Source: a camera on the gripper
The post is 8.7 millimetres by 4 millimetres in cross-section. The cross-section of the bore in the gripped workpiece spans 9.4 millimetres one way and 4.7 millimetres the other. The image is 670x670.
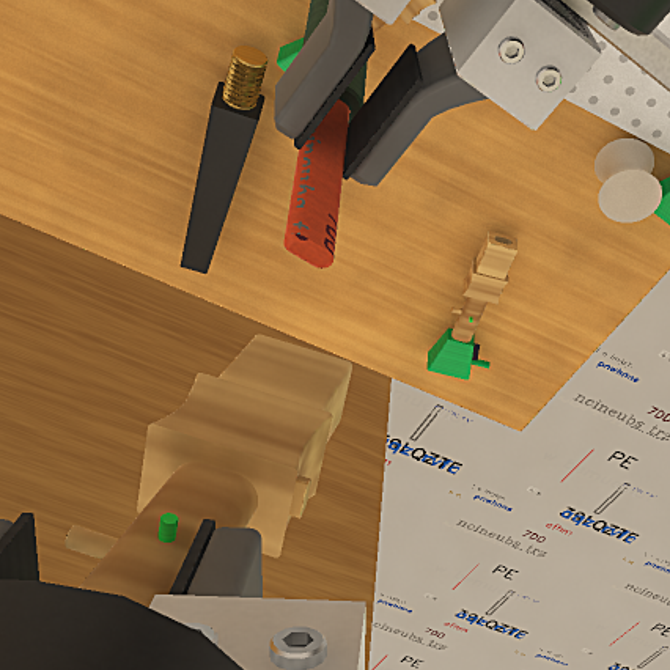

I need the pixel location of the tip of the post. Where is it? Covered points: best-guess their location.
(308, 255)
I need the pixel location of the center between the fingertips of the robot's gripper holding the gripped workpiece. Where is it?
(123, 582)
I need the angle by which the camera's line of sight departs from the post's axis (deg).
39 degrees
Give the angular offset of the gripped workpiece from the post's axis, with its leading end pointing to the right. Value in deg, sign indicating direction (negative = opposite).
+14
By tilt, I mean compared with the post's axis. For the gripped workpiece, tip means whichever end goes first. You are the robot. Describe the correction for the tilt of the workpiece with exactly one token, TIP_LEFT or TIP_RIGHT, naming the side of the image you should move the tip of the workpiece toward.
TIP_LEFT
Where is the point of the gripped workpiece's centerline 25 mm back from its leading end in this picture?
(241, 455)
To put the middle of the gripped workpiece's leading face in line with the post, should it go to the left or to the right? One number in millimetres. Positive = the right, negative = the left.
-1.0
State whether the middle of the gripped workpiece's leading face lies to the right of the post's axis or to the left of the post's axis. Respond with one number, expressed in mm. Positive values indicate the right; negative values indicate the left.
+1.0
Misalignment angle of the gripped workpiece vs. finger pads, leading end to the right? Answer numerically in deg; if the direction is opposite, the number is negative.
+10
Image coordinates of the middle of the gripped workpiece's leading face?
(298, 378)
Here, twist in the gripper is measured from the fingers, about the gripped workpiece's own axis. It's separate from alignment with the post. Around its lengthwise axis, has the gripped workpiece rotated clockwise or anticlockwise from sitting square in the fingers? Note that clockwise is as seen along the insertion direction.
clockwise
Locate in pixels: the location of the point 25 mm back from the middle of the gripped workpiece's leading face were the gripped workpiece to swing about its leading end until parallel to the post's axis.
(282, 508)
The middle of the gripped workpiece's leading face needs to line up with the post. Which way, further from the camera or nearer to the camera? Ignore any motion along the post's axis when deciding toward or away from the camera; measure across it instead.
nearer
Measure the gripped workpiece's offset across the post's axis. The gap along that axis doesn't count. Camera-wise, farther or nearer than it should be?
Farther
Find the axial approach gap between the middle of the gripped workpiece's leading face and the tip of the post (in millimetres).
18.4 mm
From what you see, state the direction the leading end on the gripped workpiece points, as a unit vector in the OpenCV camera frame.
[0.19, -0.41, 0.89]
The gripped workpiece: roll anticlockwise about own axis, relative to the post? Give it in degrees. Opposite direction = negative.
+27
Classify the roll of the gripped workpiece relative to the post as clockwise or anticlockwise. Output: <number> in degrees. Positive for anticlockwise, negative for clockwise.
+27
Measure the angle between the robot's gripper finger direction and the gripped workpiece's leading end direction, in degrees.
12 degrees
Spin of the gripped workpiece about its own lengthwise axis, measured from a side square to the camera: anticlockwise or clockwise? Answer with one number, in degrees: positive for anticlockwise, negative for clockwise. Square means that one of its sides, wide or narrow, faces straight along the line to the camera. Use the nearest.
+22
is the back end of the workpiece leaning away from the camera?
no
